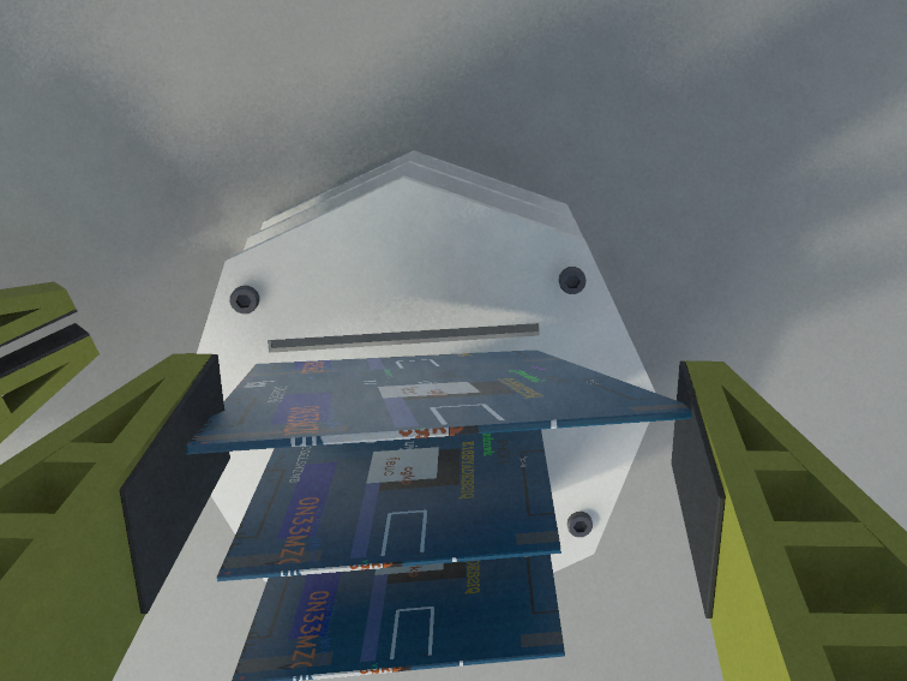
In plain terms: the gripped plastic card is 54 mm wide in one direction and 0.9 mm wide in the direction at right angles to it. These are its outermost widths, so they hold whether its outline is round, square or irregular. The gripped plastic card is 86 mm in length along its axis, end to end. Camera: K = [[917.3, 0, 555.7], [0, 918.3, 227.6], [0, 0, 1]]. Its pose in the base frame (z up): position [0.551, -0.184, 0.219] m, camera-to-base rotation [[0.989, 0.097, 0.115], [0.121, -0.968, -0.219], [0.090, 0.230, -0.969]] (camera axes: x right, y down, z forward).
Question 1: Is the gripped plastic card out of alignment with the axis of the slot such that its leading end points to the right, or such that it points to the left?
Left
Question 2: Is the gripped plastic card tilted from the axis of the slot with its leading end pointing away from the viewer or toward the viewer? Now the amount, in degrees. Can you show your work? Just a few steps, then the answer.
Leading end at x=401, y=358
50 mm back along its center line: x=427, y=389
If it were straight, that would be at x=375, y=487
The difference has a component of 97.5 px toward the viewer
At about 6.5 px/mm, that's 97.5 / 6.5 = 15.0 mm
Its back end leans asin(15.0 / 50) = 17° that way, so its leading end points away from the viewer
Answer: 17° away
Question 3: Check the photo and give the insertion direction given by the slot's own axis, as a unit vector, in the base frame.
[0.00, 0.00, -1.00]
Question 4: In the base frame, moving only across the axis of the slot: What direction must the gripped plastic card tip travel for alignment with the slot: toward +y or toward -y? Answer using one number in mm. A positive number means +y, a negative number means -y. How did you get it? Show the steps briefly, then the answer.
Move to the right ≈ 0.0 mm, along [0.99, -0.10, 0.00]
Move away from the viewer ≈ 0.0 mm, along [-0.10, -0.99, 0.00]
y: 0.0 × -0.1 + 0.0 × -0.99 = 0.0 mm
Answer: 0.0
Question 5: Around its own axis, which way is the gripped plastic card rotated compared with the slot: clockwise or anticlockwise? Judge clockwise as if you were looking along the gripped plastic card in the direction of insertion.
Clockwise
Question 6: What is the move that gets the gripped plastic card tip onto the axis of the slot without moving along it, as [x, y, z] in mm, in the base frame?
[0.0, 0.0, 0.0]
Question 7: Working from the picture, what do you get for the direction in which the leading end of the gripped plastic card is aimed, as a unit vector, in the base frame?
[-0.12, -0.29, -0.95]
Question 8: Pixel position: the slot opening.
x=405, y=337
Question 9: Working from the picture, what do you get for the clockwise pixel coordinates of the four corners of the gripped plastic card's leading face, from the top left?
x=263, y=363, x=529, y=350, x=529, y=354, x=263, y=368
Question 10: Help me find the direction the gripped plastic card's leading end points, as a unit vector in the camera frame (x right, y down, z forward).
[-0.24, 0.05, 0.97]
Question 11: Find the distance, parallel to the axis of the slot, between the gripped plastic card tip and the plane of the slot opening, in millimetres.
11.8 mm
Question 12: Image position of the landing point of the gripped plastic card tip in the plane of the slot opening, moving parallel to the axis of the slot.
x=405, y=337
